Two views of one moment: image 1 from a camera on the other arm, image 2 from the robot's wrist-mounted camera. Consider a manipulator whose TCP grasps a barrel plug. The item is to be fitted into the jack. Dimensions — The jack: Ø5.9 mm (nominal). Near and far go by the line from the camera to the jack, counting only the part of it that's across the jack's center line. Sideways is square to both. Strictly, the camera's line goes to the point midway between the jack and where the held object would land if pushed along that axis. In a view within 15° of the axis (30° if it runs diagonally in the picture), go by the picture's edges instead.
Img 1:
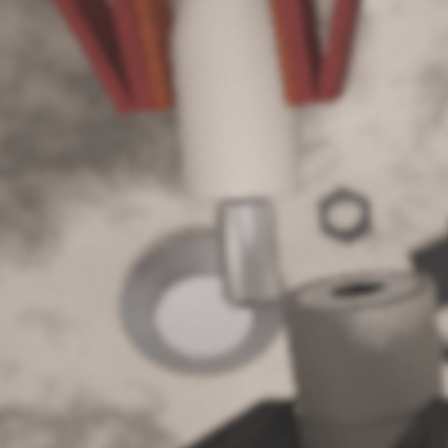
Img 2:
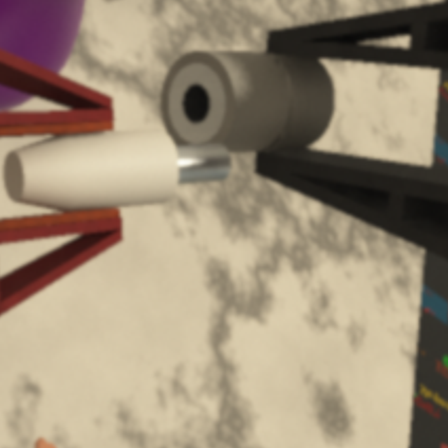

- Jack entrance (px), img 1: (358, 290)
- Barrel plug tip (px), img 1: (253, 306)
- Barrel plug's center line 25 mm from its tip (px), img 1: (233, 56)
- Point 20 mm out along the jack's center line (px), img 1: (332, 102)
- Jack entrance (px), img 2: (196, 103)
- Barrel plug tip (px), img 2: (224, 162)
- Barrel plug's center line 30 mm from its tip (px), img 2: (36, 174)
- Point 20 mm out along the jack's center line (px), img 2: (93, 106)
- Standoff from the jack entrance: 1 mm
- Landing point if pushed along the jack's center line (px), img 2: (226, 162)
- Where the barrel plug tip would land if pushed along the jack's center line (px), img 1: (254, 312)
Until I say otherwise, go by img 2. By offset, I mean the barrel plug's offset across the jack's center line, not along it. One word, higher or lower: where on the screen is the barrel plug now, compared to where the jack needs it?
lower
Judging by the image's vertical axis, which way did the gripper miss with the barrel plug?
Down
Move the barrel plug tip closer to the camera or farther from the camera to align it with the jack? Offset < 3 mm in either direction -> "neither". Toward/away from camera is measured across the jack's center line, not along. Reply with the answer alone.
Farther
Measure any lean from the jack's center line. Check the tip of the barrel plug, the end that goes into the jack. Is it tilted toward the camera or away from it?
Toward the camera
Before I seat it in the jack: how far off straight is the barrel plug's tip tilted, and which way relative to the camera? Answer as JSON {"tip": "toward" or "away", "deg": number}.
{"tip": "toward", "deg": 12}
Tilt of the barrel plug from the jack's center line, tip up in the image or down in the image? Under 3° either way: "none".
none
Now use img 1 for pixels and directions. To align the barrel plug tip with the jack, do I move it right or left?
Right
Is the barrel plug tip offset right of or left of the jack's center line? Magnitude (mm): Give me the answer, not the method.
Left, 10 mm
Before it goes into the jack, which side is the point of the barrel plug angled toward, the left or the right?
It's angled toward the left.
